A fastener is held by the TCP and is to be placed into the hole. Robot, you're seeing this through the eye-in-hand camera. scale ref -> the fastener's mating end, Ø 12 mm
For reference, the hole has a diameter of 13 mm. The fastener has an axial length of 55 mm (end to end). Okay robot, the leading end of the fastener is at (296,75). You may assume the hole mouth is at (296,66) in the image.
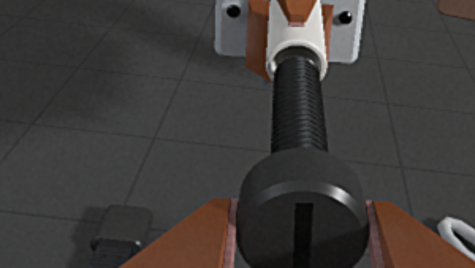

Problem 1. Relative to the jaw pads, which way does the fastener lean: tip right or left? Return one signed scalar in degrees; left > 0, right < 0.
0
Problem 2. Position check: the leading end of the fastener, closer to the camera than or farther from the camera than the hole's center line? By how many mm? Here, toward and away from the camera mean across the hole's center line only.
0 mm
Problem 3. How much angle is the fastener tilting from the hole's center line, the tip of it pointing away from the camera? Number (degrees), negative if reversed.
+4
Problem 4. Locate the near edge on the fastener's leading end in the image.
(296,55)
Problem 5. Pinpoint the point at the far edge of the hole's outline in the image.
(297,87)
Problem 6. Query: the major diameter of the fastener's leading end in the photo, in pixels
46
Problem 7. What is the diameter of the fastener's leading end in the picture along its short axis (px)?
40
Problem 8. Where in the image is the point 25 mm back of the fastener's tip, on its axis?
(298,135)
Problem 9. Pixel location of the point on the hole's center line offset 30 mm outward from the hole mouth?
(298,145)
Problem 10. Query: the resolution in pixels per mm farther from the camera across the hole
3.3
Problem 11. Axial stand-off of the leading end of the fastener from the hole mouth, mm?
4 mm
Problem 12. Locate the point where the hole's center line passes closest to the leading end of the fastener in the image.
(296,75)
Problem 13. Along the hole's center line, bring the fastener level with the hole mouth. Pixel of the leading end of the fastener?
(296,66)
